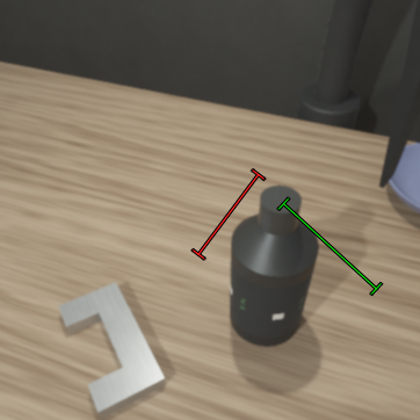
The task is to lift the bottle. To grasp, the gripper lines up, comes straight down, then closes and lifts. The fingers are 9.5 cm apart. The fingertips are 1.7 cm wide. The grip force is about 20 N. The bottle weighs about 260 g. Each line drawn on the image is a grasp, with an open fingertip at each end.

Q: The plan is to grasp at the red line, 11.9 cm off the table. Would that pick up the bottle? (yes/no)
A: no
